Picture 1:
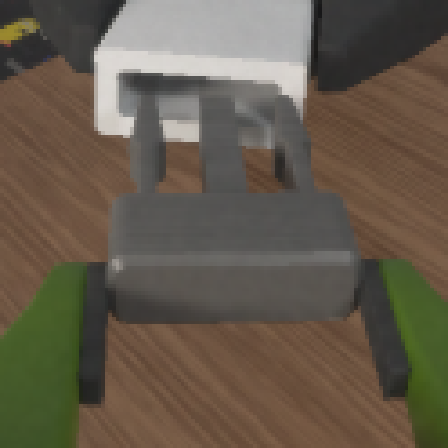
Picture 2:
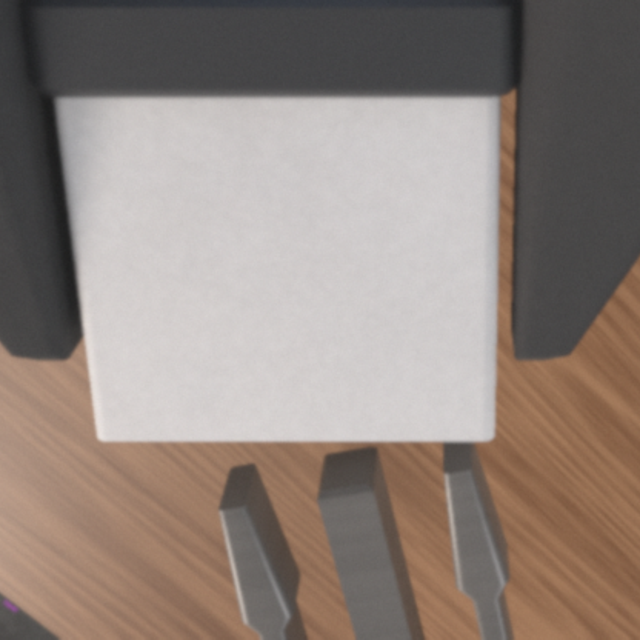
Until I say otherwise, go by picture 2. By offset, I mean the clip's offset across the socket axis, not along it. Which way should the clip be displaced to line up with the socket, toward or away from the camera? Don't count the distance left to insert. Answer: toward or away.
away

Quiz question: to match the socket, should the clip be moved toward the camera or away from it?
Away from it

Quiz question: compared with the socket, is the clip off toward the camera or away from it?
Toward it

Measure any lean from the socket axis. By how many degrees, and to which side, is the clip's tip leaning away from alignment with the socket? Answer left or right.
11 degrees, left

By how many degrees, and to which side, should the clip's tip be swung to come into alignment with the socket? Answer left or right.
11 degrees, right

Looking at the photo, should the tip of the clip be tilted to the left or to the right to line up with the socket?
To the right.

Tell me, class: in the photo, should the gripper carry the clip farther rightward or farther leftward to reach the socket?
It should carry it farther leftward.
